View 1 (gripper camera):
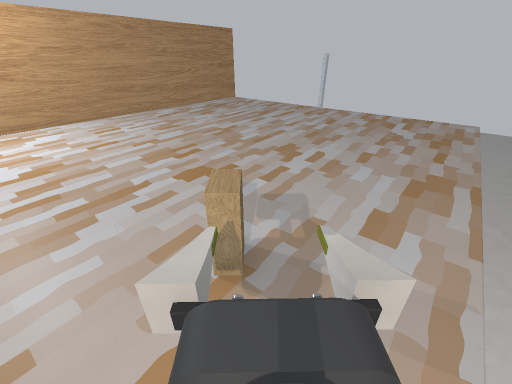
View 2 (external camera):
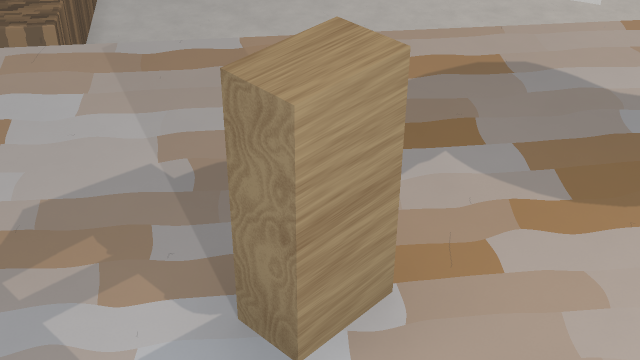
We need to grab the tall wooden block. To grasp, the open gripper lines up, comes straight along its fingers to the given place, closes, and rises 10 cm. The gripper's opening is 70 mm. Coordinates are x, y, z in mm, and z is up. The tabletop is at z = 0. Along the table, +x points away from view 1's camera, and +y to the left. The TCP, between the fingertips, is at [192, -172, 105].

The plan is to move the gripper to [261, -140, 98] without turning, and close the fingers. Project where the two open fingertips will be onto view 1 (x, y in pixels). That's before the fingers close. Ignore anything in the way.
[195, 190] and [267, 189]

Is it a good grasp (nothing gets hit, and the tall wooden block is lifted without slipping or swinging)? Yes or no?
Yes

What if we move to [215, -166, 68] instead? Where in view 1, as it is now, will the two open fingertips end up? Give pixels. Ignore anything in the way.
[217, 247] and [298, 246]

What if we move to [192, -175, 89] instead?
[223, 247] and [319, 246]

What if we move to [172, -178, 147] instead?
[216, 192] and [345, 191]

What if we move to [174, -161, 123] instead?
[192, 225] and [309, 223]

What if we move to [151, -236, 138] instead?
[333, 229] and [477, 227]

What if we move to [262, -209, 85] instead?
[266, 201] and [336, 200]

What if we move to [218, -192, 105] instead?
[247, 209] and [335, 208]

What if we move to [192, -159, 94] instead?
[200, 242] and [297, 241]
